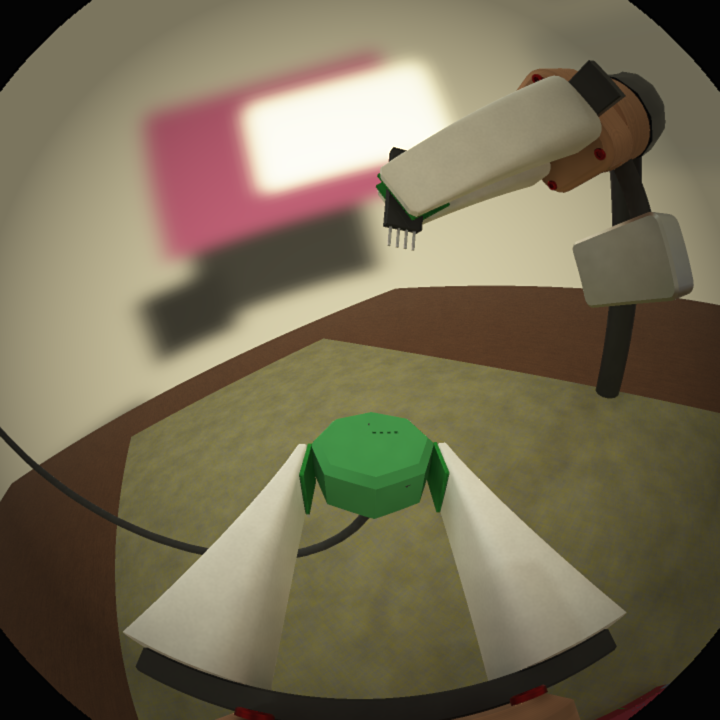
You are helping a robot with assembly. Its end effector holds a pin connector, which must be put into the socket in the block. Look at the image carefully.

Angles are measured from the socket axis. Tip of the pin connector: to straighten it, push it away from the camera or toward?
Away
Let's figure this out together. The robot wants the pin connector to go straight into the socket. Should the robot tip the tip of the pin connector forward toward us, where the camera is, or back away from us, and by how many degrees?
Back away from us, 10 degrees.
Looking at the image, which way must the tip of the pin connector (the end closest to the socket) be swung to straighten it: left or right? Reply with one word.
right
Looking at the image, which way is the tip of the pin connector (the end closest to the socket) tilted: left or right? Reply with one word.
left
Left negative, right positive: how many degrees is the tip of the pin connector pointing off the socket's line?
-4°
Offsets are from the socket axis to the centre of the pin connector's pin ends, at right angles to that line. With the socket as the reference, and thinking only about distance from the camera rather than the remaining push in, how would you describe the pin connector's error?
Further from the camera than the target
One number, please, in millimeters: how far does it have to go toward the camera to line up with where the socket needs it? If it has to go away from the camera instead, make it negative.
+3 mm
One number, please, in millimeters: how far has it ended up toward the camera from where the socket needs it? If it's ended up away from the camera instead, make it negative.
-3 mm
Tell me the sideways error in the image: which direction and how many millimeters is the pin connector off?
Right, 3 mm
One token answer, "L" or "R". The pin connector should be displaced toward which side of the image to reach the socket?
L
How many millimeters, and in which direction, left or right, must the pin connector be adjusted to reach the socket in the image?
3 mm, left
